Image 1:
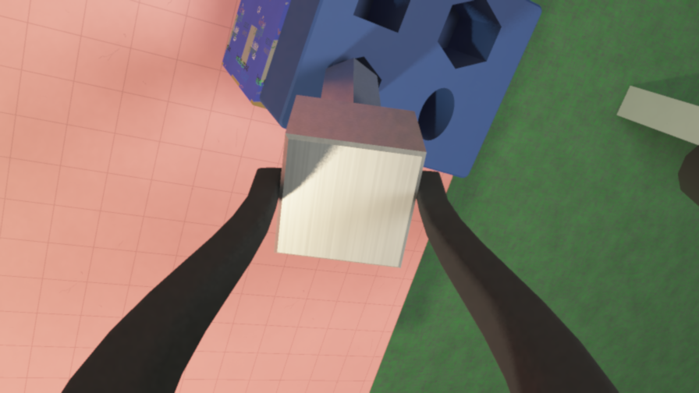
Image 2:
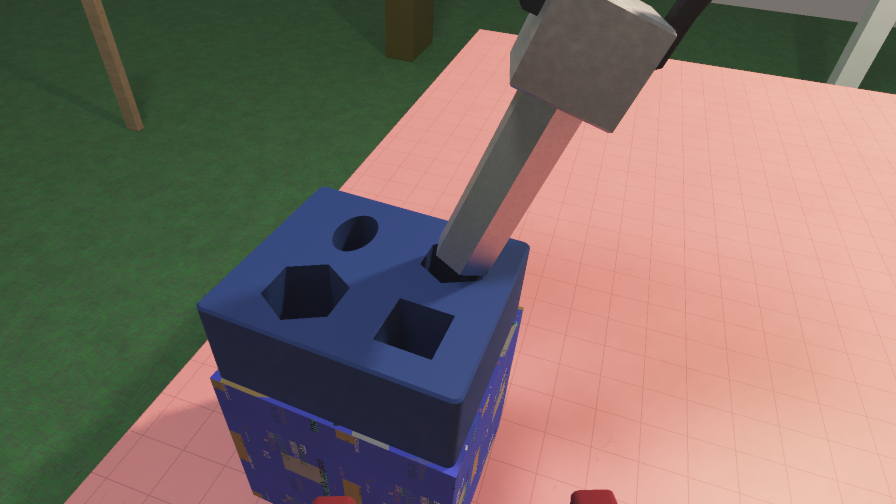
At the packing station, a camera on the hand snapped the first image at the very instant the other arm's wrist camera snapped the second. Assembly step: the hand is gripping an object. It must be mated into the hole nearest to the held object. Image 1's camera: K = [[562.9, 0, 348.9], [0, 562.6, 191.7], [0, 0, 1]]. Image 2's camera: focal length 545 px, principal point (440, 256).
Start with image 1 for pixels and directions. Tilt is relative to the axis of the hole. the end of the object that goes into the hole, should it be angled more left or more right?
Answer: left
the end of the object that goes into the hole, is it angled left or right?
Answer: right
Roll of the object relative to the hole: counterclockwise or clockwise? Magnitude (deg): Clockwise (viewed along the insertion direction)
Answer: counterclockwise, 14°
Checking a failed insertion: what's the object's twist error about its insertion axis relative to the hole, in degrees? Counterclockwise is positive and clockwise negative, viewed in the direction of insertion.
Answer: 14°
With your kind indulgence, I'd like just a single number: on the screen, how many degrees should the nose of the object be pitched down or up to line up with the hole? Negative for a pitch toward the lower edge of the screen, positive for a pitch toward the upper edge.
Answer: -2°
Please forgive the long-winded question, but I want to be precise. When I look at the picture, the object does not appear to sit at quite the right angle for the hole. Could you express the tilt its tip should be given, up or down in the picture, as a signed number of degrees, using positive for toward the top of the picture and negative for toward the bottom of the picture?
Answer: -2°
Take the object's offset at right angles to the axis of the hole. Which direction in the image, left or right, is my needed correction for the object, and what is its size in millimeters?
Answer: Right, 3.2 mm
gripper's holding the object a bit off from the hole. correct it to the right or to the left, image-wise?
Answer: to the right
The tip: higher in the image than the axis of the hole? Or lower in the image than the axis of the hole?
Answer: higher
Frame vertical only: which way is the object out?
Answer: Toward the top
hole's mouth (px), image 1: (352, 86)
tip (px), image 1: (349, 86)
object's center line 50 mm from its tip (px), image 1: (348, 127)
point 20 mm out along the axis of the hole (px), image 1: (369, 98)
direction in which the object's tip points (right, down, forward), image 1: [0.01, -0.46, 0.89]
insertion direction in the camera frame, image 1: [-0.34, -0.39, 0.85]
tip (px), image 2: (462, 256)
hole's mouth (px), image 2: (453, 262)
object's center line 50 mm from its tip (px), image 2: (520, 155)
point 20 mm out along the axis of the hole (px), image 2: (456, 223)
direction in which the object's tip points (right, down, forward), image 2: [-0.39, 0.73, 0.57]
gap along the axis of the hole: 4.5 mm
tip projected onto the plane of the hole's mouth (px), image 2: (461, 264)
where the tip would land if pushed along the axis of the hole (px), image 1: (345, 84)
